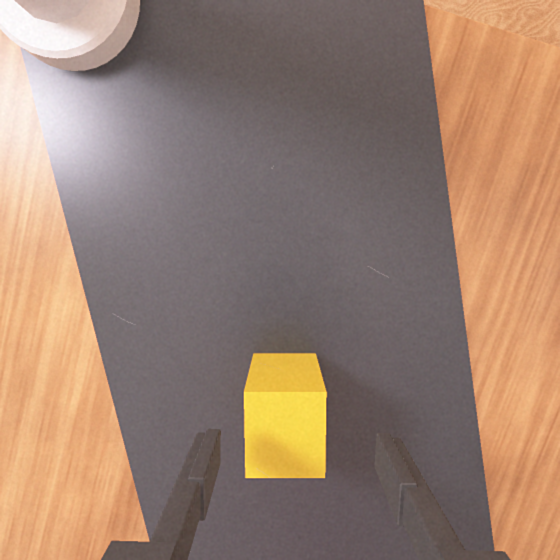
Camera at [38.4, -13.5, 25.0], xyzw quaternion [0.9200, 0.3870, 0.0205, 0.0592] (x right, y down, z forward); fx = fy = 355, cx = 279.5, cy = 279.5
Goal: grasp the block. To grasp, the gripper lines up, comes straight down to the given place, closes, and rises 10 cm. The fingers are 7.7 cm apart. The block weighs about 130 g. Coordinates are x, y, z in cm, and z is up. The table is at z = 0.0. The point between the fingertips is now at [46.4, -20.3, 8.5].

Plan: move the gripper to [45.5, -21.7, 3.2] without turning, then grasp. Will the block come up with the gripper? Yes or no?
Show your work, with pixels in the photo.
Open fingertips: [210, 402] and [329, 405]
Their height above the table: 3.2 cm
Way in: clear.
The fingers overlap it by 3.2 cm from their tips.
Width at the pads: 4.5 cm
Once gripped, the pads press on it head-on.
Weight: about 130 g
Center of mass: [284, 408], 0.3 cm horizontally from the middle of where it's gripped
The pads can hold that.
Answer: Yes

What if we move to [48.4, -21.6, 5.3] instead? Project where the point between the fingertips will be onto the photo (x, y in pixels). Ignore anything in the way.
[303, 453]

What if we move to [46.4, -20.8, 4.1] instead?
[289, 410]

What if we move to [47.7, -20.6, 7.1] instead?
[309, 452]

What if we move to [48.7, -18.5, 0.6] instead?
[334, 387]
